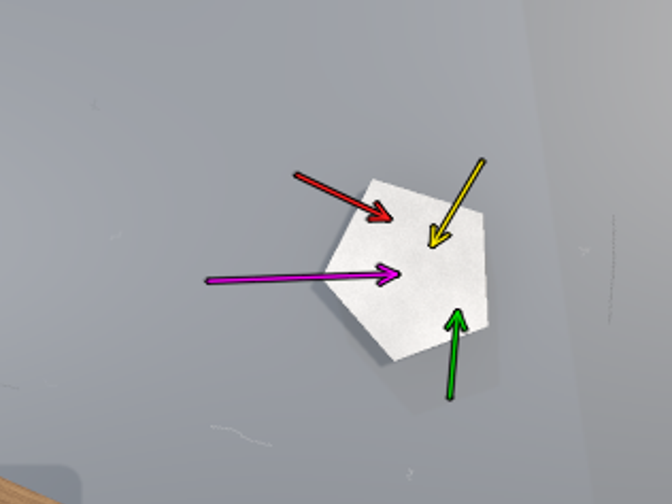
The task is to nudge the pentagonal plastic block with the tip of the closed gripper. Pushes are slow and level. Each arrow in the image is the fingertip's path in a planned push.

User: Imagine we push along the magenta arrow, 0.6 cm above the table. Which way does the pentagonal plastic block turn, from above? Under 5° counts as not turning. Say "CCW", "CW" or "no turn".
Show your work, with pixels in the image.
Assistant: The push goes from [208, 281] to [396, 274].
In the image, it goes mostly right.
The center of mass is at [414, 273].
The push's line passes through the center of mass.
Pushing right, through the center of mass, slides it with almost no turn.
Answer: no turn
